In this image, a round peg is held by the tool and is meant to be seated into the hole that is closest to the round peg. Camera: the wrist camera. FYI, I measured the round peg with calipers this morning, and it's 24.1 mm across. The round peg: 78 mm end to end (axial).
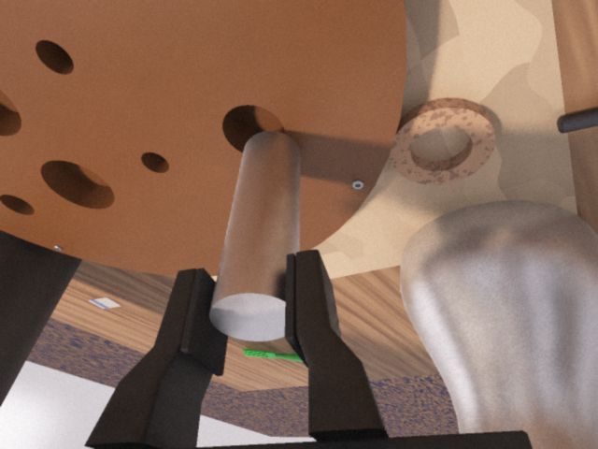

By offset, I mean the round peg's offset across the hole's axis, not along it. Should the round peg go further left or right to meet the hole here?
left
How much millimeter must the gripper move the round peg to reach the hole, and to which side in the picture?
9.9 mm to the left
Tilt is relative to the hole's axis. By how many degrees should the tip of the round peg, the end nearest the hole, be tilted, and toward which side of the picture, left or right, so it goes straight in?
4° to the right
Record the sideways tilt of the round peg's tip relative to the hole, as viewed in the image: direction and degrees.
Left, 4°
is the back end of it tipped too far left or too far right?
right
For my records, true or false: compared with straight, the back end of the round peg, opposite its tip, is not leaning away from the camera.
True
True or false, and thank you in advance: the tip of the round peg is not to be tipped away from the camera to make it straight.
True
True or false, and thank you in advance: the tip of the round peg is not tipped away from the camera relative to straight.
False
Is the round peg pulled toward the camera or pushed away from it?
pushed
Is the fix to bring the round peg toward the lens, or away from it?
Toward the lens, 5.6 mm.
